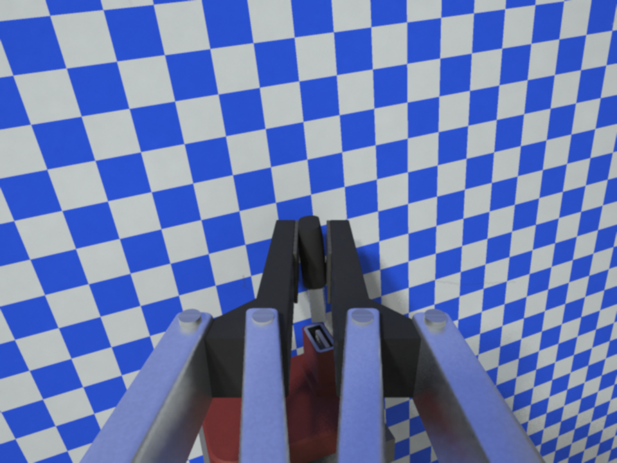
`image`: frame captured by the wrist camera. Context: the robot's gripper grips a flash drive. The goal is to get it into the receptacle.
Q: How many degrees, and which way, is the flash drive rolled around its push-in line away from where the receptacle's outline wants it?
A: 20.3° clockwise.
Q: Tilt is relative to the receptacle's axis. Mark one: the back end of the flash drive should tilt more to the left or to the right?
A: right
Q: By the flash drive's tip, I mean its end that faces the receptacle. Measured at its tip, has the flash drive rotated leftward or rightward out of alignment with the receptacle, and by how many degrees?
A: Rightward, 3.3°
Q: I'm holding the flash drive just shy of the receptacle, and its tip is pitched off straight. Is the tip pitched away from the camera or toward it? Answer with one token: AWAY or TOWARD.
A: TOWARD
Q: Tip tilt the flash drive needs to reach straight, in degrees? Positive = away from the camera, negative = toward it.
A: +3.6°
